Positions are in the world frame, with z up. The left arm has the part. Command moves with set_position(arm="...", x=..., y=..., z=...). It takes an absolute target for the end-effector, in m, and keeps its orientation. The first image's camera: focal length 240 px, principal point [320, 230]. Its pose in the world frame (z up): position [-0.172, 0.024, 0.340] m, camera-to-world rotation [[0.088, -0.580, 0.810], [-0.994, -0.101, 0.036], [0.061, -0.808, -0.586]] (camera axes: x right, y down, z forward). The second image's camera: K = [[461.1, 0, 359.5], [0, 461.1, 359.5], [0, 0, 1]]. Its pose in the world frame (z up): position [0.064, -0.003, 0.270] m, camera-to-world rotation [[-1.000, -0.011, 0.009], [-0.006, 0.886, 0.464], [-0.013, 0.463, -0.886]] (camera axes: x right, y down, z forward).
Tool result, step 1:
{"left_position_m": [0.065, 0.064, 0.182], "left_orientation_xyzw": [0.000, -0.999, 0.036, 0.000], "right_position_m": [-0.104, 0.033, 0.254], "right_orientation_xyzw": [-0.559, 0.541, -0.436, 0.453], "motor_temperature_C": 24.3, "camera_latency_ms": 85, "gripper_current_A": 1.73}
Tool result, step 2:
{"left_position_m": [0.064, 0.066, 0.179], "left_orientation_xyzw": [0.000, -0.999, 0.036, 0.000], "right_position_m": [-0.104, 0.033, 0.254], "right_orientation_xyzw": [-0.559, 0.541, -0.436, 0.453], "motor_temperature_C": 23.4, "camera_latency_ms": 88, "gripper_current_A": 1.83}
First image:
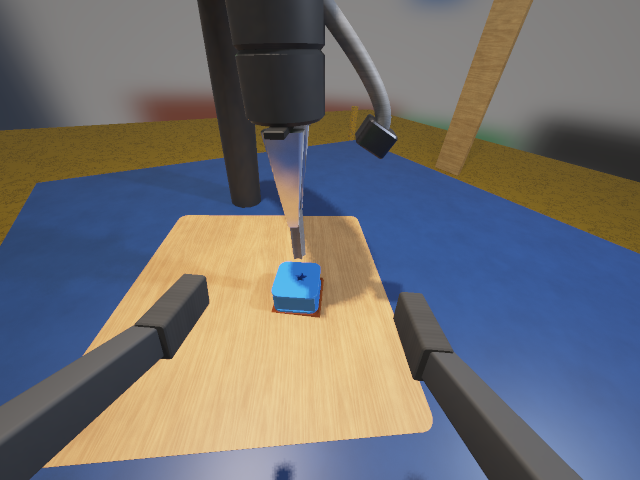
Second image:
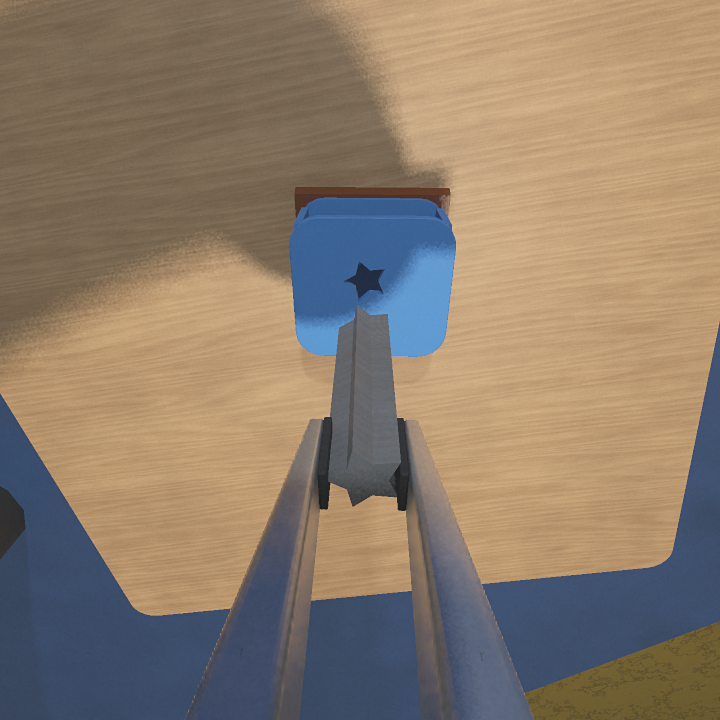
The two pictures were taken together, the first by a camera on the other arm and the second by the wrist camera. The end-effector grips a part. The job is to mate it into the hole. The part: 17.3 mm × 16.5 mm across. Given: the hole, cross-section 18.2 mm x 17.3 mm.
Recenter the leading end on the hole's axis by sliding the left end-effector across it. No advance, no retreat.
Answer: set_position(arm="left", x=0.064, y=0.066, z=0.179)
